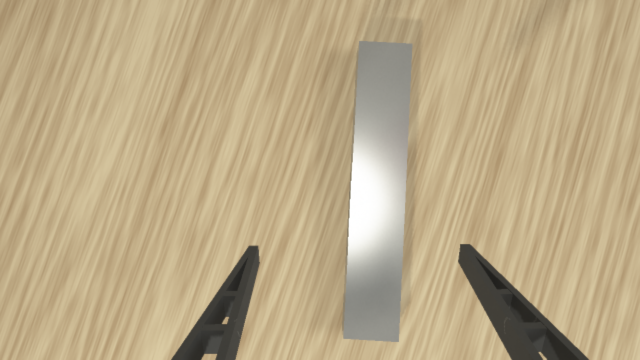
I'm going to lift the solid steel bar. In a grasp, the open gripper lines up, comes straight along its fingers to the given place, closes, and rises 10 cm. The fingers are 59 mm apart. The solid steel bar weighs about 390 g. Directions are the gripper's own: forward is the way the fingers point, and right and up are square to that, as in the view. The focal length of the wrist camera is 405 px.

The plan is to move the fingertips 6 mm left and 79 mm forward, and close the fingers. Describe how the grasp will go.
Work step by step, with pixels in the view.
Open fingertips: (269, 166) and (393, 165)
Their height above the table: 7 mm
Way in: a finger hits the solid steel bar at (396, 178).
Answer: A finger hits the solid steel bar on the way in.

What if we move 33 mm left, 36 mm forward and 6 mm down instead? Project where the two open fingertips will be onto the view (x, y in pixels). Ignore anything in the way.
(187, 218) and (341, 216)

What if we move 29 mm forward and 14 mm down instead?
(272, 246) and (430, 245)
